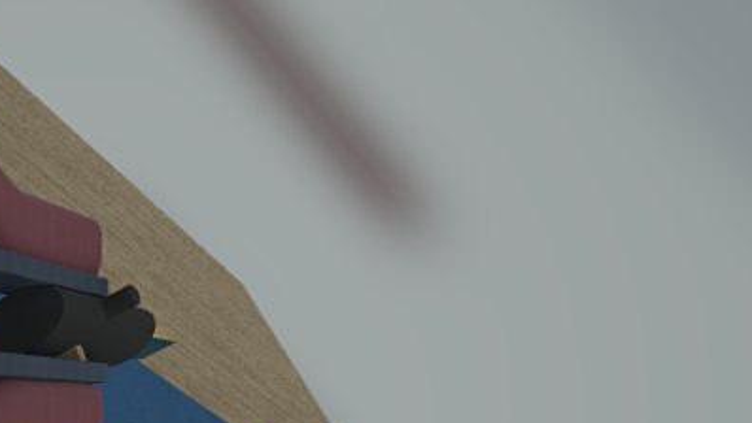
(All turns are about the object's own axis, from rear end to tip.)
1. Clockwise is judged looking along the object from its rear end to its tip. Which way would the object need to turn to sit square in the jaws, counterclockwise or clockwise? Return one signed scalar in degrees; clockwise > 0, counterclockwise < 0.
22
